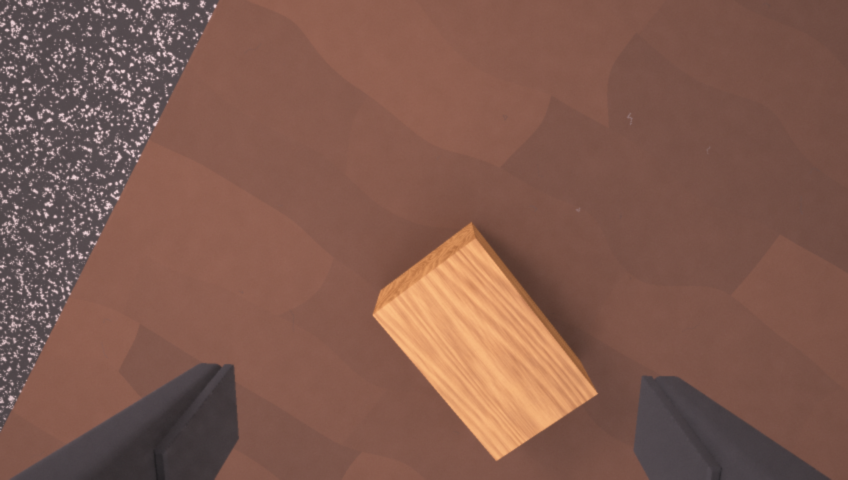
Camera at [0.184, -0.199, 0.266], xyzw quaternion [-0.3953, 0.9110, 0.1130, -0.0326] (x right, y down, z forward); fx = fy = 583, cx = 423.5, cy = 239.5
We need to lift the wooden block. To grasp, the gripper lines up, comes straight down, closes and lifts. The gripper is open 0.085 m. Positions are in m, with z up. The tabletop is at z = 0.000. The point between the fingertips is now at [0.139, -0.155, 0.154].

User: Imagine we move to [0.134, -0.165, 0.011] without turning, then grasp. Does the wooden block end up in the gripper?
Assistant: No.

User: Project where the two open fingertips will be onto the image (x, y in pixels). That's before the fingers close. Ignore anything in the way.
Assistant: [368, 236] and [558, 240]

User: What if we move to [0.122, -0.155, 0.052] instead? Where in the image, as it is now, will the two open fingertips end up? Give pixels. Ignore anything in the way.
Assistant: [358, 299] and [578, 305]

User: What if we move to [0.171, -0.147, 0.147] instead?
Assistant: [117, 308] and [504, 318]

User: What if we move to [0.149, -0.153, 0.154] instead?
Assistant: [195, 375] and [597, 386]
